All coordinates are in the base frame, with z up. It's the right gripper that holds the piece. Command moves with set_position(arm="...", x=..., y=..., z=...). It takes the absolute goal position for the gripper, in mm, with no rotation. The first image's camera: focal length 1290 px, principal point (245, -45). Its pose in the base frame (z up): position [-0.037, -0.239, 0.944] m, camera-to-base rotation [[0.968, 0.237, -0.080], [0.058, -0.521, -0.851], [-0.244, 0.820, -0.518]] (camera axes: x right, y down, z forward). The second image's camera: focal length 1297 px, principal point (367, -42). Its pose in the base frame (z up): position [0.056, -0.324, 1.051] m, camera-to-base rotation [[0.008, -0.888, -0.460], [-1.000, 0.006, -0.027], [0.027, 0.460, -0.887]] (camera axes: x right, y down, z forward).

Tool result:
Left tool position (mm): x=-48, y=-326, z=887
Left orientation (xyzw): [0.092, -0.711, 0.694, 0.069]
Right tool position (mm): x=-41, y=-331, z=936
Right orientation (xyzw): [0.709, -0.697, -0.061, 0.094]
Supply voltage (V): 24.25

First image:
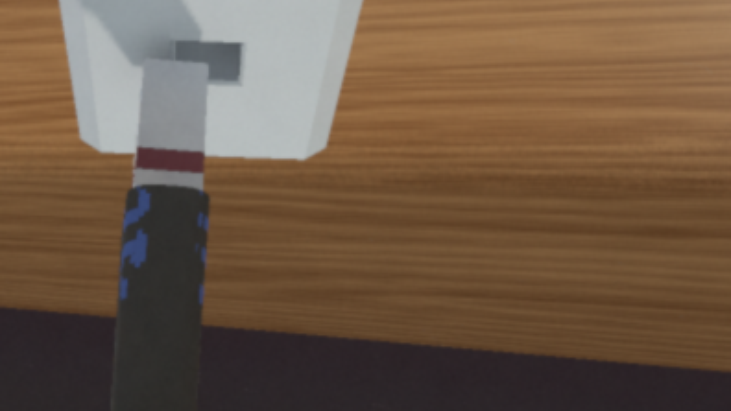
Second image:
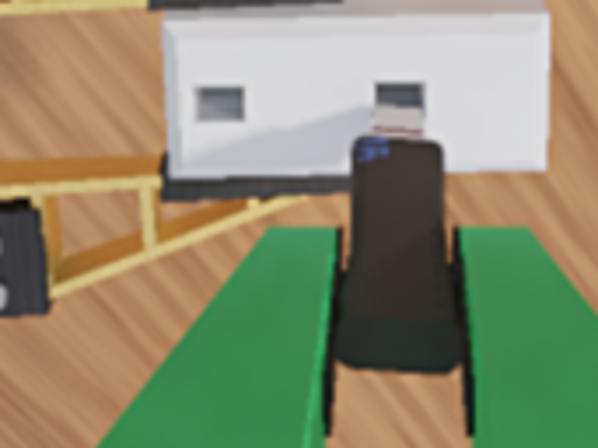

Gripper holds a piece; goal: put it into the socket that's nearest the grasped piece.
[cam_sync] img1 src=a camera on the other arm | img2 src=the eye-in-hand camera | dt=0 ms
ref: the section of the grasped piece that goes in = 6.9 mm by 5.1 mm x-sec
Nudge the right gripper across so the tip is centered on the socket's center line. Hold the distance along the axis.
set_position(arm="right", x=-38, y=-331, z=935)
